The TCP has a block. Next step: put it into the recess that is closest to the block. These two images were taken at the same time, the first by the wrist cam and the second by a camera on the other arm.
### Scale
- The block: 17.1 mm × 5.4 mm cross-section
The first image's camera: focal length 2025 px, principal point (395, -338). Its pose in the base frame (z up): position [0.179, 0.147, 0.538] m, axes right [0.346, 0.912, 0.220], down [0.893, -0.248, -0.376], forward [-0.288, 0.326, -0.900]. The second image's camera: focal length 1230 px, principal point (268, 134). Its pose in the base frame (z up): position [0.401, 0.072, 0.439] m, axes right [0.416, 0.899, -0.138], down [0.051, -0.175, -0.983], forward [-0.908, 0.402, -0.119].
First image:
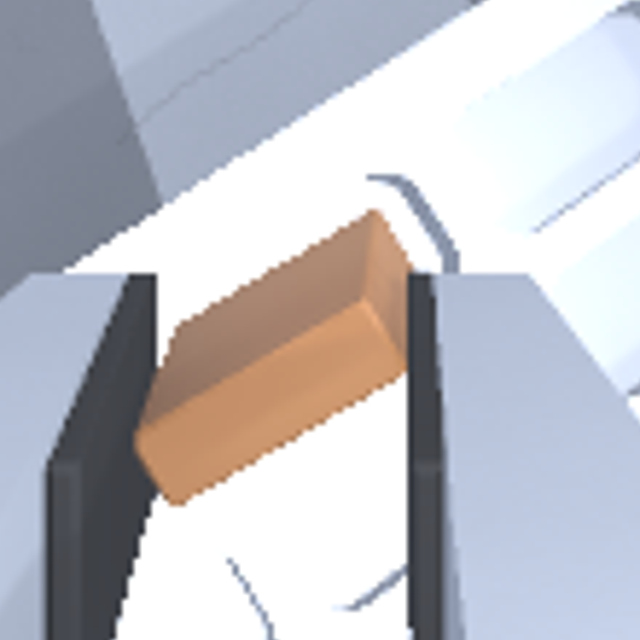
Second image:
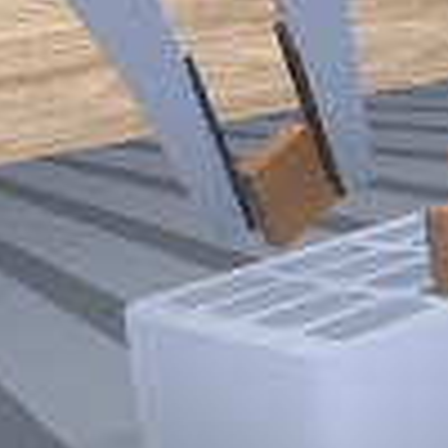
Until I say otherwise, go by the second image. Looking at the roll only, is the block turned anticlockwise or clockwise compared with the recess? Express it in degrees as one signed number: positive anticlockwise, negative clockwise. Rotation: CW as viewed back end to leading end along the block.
-1

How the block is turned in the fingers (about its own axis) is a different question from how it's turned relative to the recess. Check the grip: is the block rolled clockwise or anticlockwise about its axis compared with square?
anticlockwise

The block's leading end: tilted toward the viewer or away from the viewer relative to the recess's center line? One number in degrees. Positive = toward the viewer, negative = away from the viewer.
-26

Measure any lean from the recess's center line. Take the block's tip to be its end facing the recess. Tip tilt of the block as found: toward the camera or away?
As found, the tip is tilted 26° away from the camera.

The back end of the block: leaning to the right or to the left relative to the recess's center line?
left

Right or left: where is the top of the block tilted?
left

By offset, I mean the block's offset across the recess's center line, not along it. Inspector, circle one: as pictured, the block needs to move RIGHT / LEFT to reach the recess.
Right

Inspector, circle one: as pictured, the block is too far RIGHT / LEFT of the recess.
Left
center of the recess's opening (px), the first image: (316, 298)
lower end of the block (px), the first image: (294, 296)
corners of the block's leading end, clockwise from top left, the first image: (171, 324), (378, 203), (417, 268), (210, 389)
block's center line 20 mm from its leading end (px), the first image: (268, 407)
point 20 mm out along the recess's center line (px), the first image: (372, 270)
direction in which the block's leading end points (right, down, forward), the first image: [0.03, -0.02, 1.00]
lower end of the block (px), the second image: (302, 223)
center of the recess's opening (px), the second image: (321, 258)
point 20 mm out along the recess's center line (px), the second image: (308, 163)
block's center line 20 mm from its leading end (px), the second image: (270, 146)
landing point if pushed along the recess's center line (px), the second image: (307, 261)
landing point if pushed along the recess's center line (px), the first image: (275, 306)

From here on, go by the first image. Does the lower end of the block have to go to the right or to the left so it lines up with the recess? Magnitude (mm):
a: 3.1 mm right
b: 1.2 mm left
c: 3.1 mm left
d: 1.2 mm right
a

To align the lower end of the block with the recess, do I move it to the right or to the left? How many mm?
right, 3.1 mm

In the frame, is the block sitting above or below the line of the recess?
Below

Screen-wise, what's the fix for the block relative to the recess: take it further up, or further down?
Take it further up on the screen.
